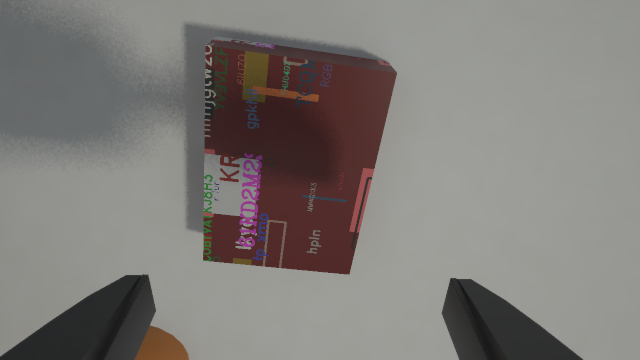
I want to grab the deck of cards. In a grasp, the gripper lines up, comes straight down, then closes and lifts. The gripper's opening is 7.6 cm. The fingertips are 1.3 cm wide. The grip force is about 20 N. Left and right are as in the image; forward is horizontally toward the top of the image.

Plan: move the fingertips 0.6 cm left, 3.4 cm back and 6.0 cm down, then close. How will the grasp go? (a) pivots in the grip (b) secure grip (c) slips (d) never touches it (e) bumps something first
b
